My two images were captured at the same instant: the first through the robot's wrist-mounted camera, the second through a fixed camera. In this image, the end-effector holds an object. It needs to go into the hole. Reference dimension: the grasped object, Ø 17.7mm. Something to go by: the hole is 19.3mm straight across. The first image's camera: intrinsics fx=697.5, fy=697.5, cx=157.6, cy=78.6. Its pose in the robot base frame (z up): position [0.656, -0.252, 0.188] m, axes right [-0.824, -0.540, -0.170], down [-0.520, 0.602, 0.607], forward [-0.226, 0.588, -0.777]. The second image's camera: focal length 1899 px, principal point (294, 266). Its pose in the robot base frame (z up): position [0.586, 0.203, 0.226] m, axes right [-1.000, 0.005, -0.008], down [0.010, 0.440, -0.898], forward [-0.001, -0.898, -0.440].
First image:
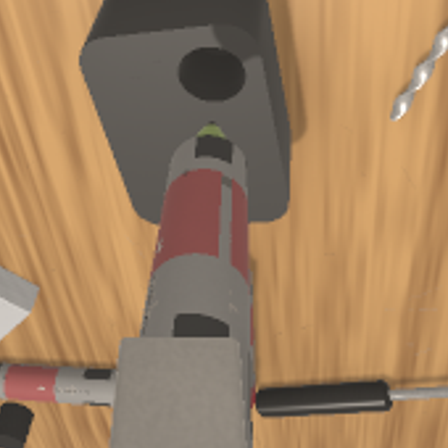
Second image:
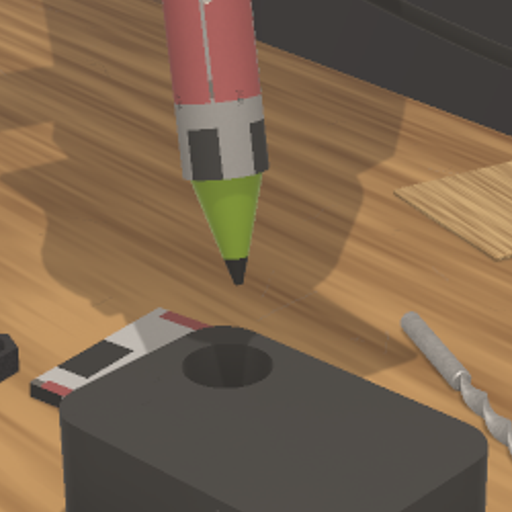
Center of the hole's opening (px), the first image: (211, 75)
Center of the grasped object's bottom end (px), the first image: (212, 124)
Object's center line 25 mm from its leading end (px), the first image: (208, 172)
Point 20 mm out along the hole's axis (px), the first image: (203, 121)
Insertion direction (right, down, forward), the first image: [0.17, -0.61, 0.78]
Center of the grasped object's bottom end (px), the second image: (238, 284)
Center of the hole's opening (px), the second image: (227, 365)
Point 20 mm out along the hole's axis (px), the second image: (225, 280)
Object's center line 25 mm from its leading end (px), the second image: (225, 164)
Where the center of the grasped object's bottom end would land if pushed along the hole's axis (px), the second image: (240, 365)
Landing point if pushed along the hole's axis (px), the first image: (219, 79)

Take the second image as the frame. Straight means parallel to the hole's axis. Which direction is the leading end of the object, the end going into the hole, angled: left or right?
right

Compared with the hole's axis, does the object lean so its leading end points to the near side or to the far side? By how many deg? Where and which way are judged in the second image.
15° to the near side

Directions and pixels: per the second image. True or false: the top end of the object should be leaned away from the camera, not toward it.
False

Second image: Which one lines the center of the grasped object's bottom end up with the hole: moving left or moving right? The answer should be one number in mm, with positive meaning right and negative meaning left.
-3

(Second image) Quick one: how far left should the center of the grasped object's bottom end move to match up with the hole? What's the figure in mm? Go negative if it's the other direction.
3
